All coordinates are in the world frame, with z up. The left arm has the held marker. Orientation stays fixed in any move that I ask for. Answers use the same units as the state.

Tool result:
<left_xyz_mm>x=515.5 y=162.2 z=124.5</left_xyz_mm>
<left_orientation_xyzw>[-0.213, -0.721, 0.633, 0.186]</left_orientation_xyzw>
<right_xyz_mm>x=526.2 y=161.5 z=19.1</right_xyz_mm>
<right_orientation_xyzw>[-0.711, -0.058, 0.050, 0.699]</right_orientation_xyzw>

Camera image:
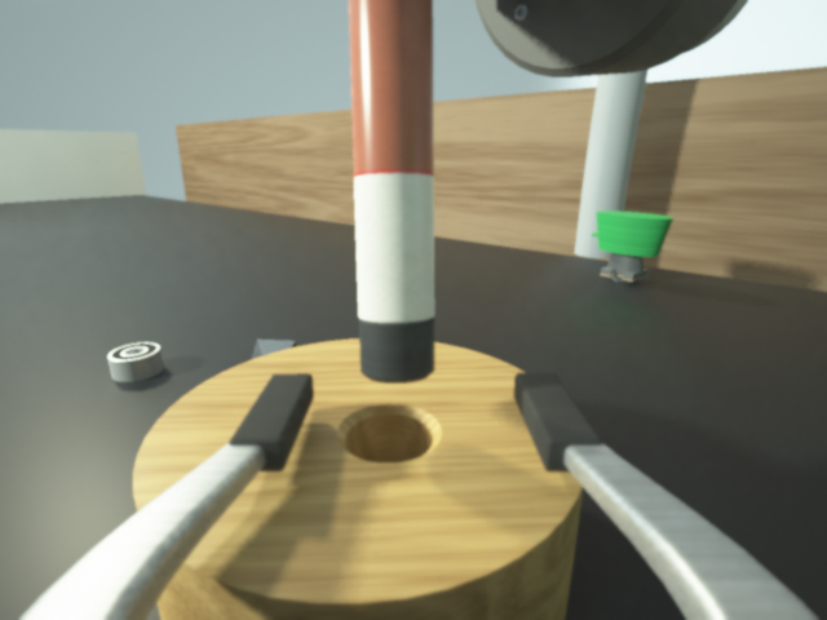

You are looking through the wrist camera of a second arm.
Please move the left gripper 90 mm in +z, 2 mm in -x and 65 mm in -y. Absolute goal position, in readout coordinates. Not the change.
x=513.5 y=97.2 z=214.5
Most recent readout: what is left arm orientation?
[-0.213, -0.721, 0.633, 0.186]
